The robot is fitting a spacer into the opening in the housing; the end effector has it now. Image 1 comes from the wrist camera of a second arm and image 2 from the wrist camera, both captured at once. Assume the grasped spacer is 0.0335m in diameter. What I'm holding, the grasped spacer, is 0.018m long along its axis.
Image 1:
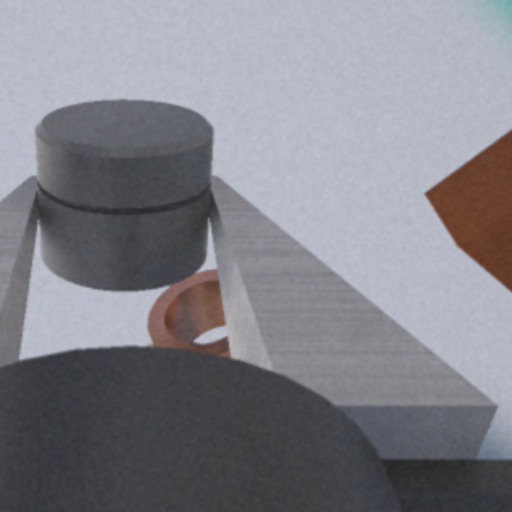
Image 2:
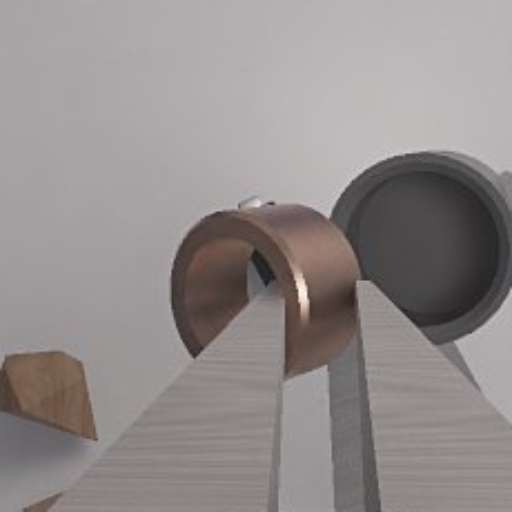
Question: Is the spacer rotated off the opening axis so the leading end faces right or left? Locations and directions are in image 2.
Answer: right

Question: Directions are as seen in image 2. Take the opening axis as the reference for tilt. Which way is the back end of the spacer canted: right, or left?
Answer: It's canted left.

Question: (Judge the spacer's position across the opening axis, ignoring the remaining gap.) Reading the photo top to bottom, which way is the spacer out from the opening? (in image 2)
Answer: Toward the bottom
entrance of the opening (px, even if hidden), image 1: [123, 248]
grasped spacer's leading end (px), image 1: [206, 310]
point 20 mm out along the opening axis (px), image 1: [123, 316]
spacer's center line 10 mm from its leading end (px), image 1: [216, 336]
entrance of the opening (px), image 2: [418, 251]
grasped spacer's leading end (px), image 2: [292, 287]
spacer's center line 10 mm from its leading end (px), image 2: [260, 295]
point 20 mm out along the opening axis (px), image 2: [404, 264]
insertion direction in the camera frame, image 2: [0.25, -0.16, 0.95]
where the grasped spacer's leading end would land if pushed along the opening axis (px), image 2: [318, 272]
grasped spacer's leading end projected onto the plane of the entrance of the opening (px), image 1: [210, 240]

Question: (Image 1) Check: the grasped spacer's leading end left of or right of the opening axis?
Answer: right

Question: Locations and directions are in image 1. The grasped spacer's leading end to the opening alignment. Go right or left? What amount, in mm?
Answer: 21.8 mm left

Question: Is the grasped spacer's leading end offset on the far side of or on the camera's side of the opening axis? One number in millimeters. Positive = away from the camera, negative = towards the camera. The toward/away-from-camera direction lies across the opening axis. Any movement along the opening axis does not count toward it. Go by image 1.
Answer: +6.2

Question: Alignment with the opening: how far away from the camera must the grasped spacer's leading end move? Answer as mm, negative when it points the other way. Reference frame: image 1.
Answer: -6.2

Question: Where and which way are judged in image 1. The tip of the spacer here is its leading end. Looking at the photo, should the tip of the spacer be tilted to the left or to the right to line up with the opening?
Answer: To the right.

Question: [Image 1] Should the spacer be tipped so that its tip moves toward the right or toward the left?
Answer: Its tip should move toward the right.
